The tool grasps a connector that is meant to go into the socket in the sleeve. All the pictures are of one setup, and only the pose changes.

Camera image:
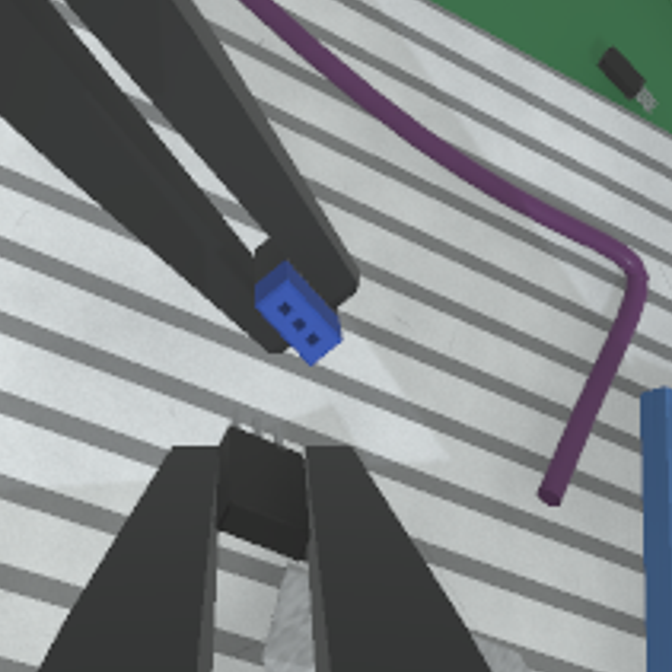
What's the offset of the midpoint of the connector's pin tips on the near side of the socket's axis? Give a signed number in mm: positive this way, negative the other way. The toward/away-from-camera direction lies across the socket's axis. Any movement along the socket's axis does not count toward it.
-7.0

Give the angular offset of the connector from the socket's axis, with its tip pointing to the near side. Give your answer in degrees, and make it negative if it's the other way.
+3

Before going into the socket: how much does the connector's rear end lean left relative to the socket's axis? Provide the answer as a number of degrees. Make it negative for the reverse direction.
-2

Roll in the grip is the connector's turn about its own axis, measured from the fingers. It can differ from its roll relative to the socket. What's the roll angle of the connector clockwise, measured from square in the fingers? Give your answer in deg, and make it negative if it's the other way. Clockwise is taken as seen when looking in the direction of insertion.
+25
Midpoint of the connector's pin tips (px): (256, 419)
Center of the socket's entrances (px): (299, 324)

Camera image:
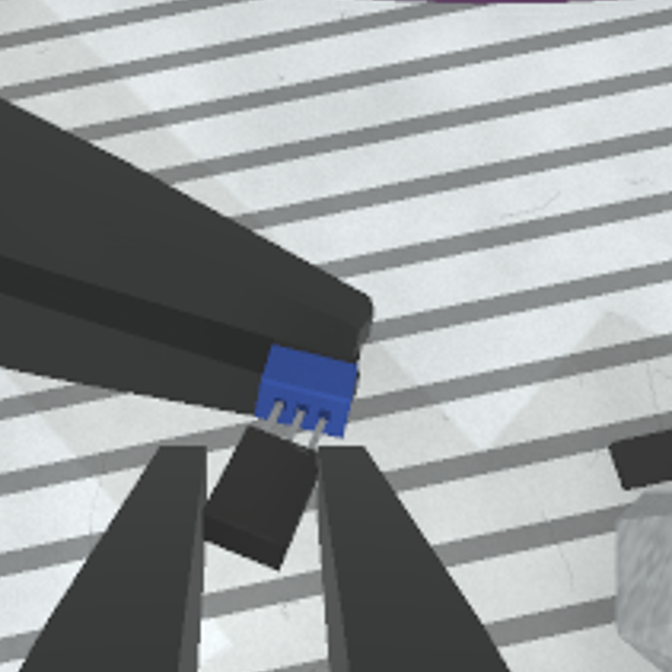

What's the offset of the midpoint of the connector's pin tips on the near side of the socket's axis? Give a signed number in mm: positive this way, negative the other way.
-0.1

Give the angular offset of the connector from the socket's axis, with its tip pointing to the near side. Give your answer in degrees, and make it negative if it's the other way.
+4

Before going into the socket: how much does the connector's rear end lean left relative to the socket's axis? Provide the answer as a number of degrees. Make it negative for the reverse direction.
+7

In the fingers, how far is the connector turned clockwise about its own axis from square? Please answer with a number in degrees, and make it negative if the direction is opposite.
+14
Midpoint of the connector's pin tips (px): (301, 413)
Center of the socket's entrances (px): (301, 410)

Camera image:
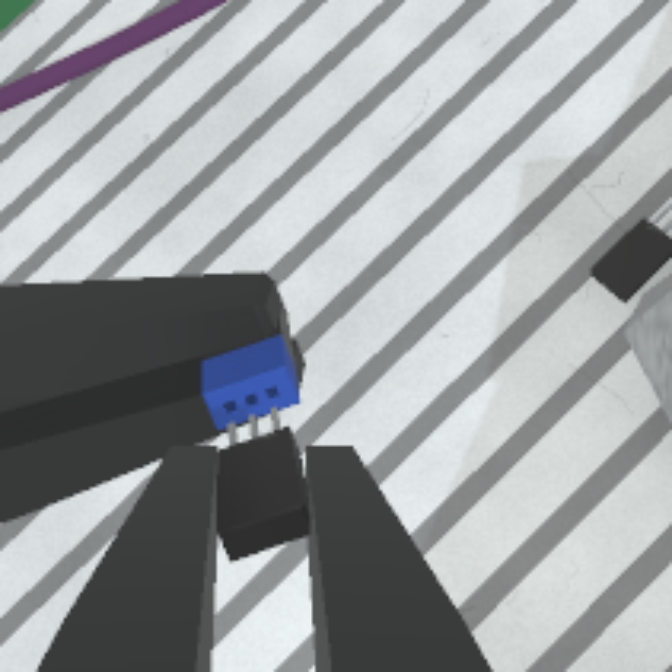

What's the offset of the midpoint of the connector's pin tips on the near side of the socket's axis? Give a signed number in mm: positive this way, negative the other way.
+0.1

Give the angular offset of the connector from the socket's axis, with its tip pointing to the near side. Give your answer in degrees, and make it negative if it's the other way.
-3

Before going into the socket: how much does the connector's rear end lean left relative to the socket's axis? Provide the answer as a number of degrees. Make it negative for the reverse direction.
-1

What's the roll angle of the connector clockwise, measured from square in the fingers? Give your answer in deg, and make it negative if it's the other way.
-19
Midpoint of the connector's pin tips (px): (252, 418)
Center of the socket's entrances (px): (251, 400)

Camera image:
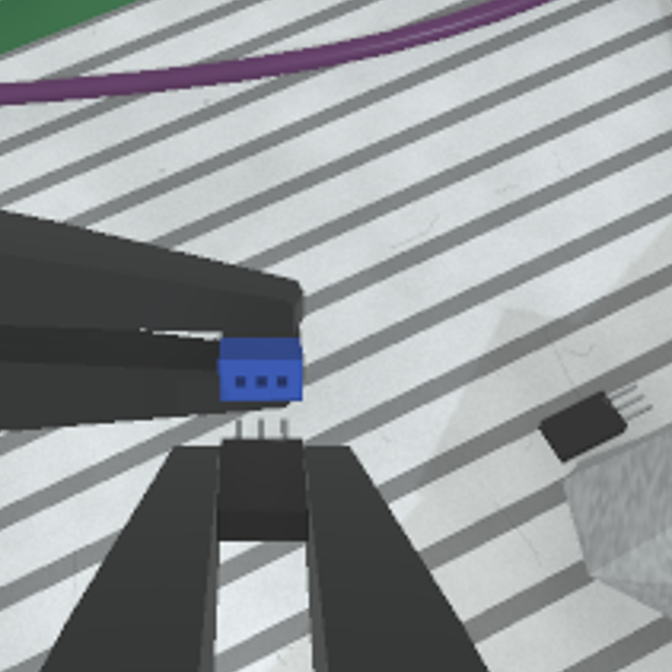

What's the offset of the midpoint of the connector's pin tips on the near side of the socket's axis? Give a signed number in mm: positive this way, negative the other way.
0.0

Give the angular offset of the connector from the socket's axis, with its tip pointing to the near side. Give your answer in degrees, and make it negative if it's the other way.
0

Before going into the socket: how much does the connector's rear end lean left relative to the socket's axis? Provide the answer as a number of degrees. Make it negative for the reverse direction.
0

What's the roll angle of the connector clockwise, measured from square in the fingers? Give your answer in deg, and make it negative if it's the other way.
0
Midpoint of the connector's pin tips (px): (261, 422)
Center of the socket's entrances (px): (261, 381)

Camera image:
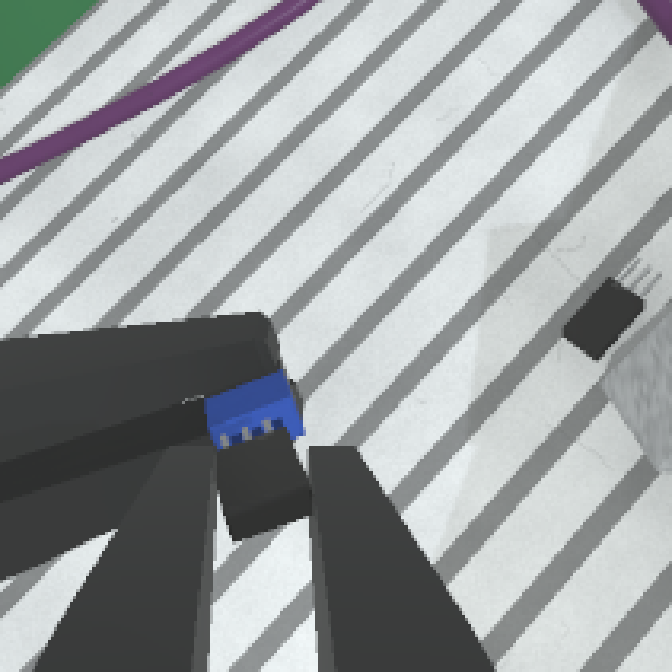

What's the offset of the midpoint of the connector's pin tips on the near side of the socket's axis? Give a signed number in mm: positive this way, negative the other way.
+2.5

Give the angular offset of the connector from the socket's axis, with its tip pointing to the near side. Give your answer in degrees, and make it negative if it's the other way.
-6

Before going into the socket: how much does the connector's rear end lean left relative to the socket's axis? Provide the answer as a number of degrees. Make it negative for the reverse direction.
-2

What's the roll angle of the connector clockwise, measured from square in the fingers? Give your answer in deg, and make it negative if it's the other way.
-18
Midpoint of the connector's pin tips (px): (245, 430)
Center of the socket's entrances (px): (257, 433)
